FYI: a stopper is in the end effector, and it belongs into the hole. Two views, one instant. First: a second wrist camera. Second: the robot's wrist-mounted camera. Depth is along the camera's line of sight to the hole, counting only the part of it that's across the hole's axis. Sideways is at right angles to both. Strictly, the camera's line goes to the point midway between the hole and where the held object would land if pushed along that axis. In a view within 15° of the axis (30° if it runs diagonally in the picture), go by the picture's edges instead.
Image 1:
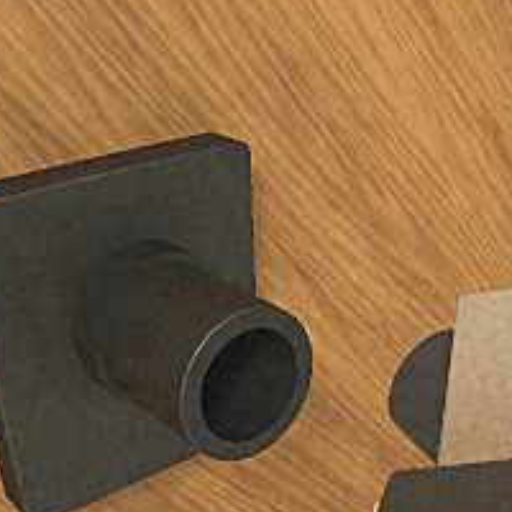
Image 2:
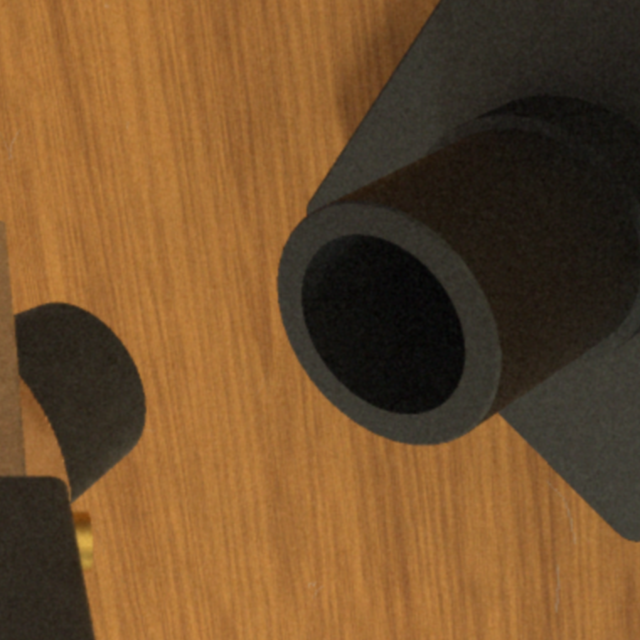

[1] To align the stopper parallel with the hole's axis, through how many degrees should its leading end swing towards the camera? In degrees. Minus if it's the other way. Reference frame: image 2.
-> +7.9
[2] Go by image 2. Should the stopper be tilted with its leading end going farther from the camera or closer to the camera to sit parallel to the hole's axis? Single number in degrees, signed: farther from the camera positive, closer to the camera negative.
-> -7.9
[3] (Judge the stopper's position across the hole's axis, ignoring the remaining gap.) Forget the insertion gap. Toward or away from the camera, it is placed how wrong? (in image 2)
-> Too far away from the camera
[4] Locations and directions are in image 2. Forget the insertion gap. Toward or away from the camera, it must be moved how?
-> Toward the camera
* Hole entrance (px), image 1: (250, 386)
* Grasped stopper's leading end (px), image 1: (433, 381)
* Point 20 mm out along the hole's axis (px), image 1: (310, 422)
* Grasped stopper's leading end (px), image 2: (76, 382)
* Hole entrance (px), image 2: (378, 325)
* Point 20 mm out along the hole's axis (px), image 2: (283, 380)
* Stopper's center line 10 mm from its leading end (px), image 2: (27, 412)
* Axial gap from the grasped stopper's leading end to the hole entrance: 38.2 mm
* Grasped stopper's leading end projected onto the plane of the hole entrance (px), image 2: (266, 285)
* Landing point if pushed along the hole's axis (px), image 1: (307, 319)
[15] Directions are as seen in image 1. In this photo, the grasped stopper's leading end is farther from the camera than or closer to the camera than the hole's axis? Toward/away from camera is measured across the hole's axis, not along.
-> Farther
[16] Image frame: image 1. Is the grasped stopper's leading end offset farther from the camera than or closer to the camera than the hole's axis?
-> Farther
